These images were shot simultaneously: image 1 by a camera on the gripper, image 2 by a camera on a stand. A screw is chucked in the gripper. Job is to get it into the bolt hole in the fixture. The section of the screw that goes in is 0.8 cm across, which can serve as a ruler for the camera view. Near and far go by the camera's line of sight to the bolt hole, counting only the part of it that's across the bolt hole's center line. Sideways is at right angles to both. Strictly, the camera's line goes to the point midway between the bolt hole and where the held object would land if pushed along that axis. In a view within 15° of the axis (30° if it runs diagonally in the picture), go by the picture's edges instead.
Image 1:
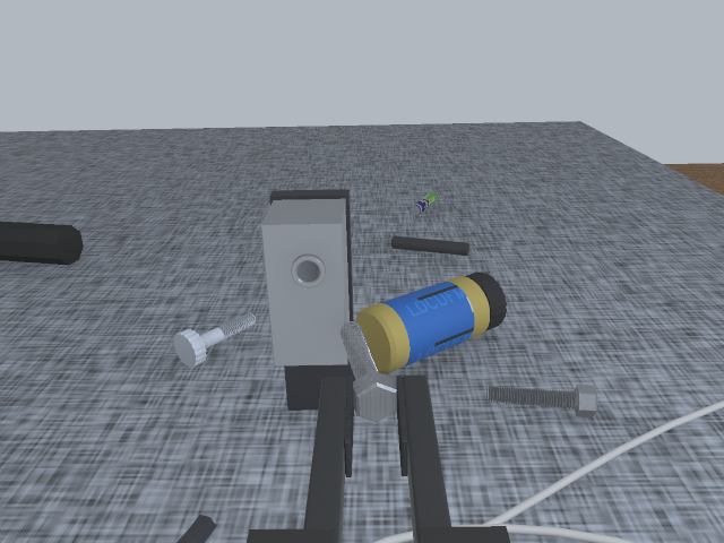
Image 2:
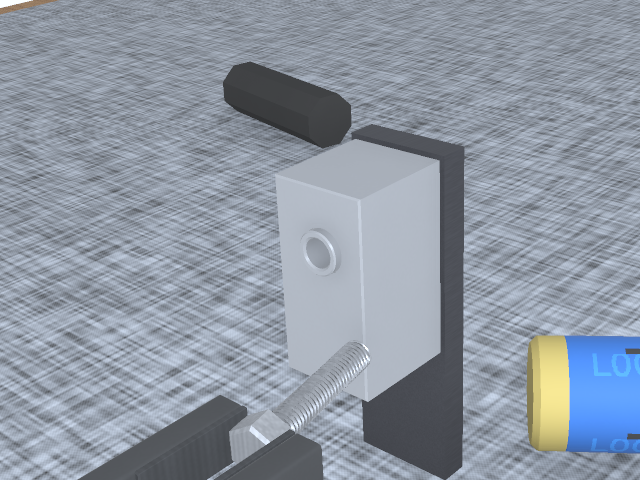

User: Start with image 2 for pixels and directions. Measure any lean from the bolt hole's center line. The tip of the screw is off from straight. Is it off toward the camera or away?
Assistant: away

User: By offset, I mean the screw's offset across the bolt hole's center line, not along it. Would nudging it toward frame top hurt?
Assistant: No

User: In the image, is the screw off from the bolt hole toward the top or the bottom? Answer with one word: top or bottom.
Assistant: bottom

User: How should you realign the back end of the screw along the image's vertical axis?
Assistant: Tilt it up

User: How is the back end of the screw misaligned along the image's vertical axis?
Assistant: Tilted down

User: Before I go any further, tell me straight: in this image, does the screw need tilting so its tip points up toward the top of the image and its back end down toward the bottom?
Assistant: No
